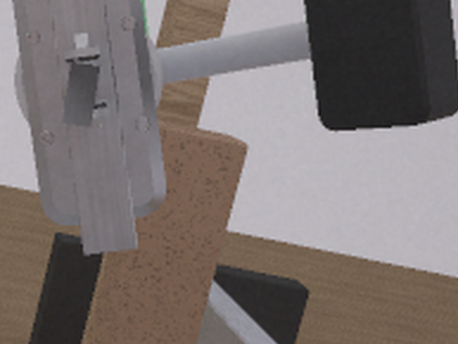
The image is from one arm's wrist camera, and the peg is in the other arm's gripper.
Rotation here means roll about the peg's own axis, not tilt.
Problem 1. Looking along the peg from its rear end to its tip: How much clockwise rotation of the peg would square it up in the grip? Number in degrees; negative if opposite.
+16
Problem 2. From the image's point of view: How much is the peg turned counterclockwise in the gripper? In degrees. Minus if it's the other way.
-16
